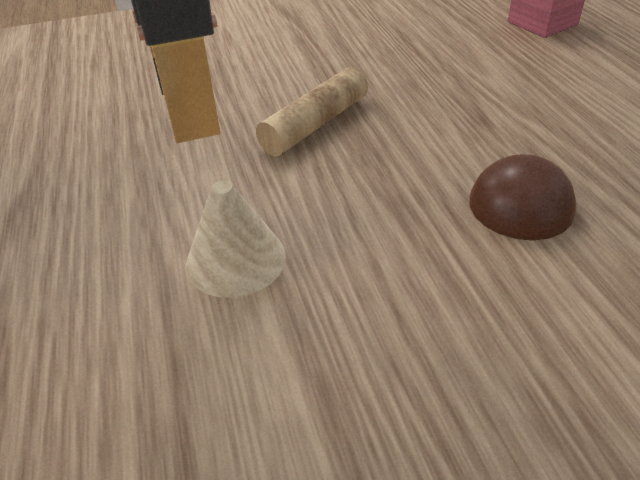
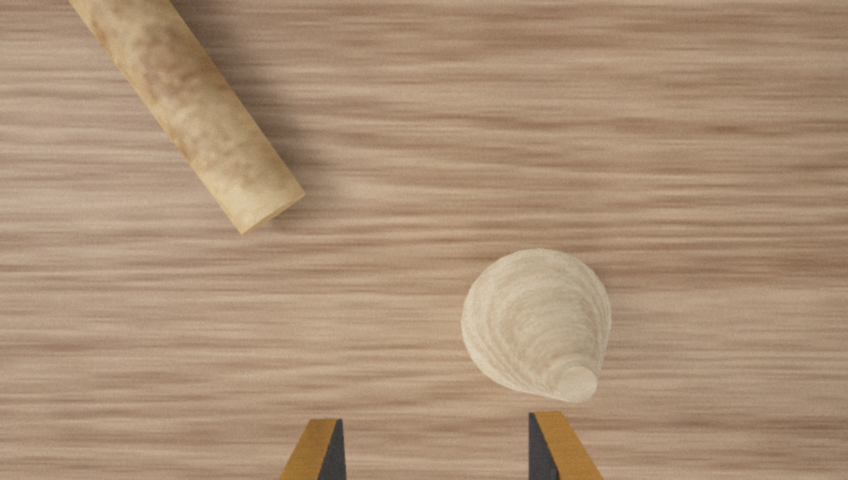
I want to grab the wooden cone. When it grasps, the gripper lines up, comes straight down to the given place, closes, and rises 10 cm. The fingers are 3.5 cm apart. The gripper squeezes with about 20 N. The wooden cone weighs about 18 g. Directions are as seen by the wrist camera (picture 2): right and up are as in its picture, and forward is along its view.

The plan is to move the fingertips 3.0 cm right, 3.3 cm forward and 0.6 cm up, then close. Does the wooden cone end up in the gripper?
Yes.

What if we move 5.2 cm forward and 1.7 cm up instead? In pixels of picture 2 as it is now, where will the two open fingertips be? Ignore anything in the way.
[373, 325] and [491, 321]

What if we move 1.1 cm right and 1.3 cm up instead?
[403, 392] and [586, 386]
